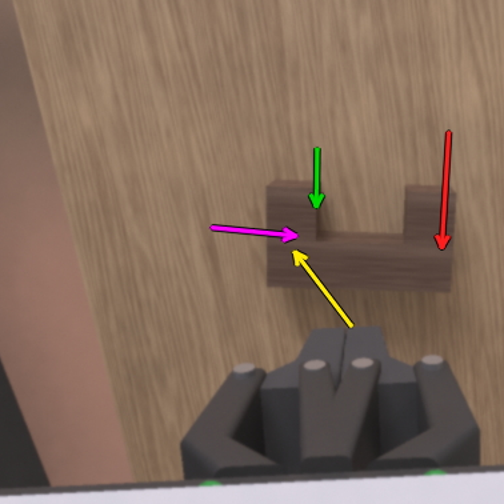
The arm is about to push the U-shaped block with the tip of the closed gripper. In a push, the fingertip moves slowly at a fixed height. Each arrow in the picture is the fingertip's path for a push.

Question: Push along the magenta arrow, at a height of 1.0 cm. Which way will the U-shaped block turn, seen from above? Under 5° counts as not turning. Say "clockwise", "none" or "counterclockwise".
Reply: none
